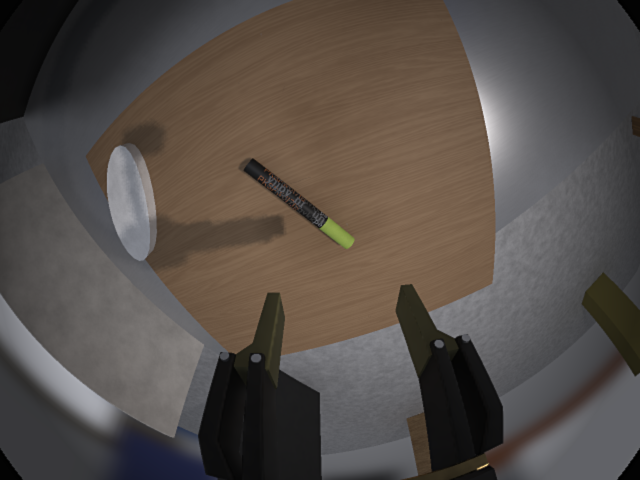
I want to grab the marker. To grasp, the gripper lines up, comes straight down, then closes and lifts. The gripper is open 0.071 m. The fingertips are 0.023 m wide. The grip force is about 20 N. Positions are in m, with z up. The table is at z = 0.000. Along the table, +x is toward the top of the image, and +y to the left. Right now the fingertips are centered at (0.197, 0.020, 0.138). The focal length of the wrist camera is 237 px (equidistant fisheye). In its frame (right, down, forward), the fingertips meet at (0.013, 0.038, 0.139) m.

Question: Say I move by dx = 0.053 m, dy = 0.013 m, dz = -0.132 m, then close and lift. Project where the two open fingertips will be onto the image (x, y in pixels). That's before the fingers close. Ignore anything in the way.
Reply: (281, 170) and (352, 166)

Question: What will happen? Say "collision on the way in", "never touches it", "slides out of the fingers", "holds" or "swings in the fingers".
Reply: collision on the way in

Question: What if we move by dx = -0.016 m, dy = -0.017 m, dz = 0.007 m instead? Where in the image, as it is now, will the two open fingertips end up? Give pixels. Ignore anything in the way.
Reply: (310, 331) and (418, 321)

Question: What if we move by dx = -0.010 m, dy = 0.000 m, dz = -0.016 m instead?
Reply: (286, 299) and (388, 293)

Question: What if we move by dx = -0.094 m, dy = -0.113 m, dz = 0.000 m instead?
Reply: (415, 369) and (476, 354)

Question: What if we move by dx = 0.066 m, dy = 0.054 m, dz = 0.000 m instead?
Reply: (171, 207) and (306, 194)
